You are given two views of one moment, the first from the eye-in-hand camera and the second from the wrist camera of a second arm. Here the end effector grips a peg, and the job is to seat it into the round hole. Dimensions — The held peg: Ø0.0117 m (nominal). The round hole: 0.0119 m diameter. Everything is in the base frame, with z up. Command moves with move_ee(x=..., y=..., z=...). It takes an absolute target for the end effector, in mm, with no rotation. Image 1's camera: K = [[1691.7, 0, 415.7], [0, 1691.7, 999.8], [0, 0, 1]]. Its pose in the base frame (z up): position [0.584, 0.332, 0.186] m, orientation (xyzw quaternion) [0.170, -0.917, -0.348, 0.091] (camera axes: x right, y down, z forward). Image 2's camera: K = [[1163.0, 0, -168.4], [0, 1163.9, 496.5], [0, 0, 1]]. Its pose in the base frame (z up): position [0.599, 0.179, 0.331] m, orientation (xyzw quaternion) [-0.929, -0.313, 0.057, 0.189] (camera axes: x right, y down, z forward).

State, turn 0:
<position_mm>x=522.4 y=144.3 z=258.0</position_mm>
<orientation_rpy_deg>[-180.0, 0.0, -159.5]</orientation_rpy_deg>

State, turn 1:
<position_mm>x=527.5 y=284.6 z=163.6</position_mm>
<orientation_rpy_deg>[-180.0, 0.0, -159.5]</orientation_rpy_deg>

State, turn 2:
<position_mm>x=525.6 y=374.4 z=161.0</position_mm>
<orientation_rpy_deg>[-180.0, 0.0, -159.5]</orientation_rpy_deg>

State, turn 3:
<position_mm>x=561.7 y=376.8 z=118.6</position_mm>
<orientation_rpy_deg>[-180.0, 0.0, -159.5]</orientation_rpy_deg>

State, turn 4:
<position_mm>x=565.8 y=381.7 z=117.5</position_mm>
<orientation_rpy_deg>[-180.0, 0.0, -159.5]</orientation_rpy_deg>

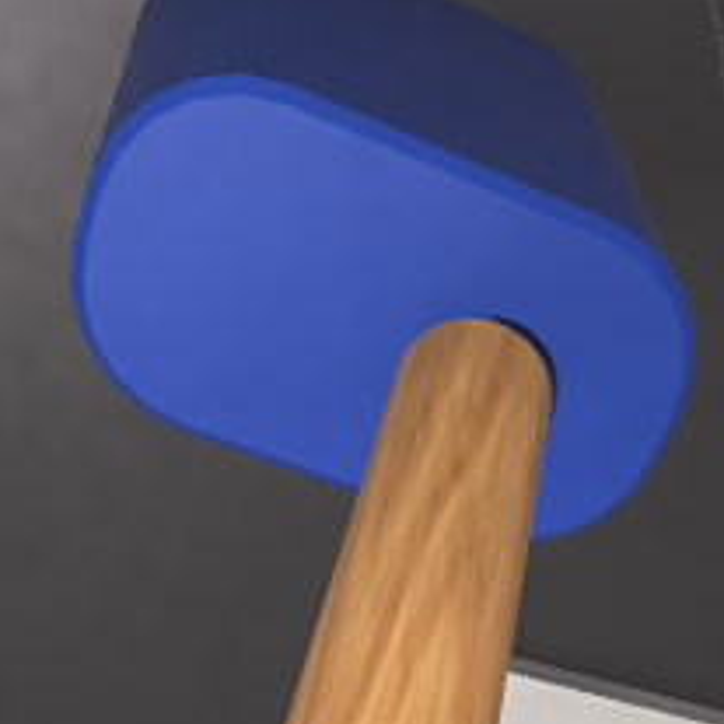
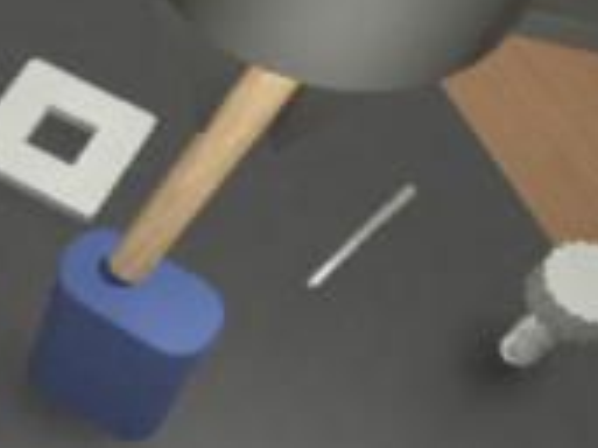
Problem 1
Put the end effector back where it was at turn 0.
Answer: move_ee(x=522.4, y=144.3, z=258.0)
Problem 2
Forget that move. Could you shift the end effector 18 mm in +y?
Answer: move_ee(x=565.8, y=399.7, z=117.5)
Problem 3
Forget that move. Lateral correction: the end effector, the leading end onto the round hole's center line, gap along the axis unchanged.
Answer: move_ee(x=563.5, y=383.9, z=117.5)
